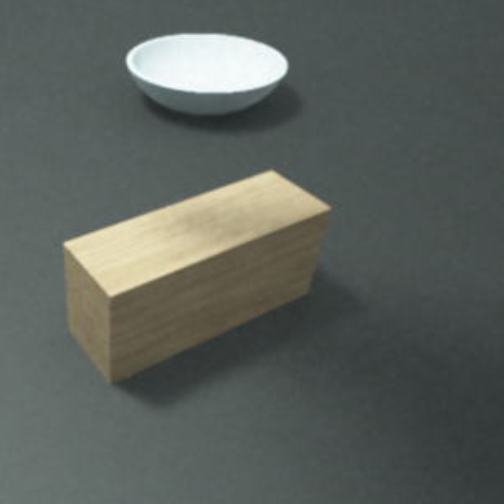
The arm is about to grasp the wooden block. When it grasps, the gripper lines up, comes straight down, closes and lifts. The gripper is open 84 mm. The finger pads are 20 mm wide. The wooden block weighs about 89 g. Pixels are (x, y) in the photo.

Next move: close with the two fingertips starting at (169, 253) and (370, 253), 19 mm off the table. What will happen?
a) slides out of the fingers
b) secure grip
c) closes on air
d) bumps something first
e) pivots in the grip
d
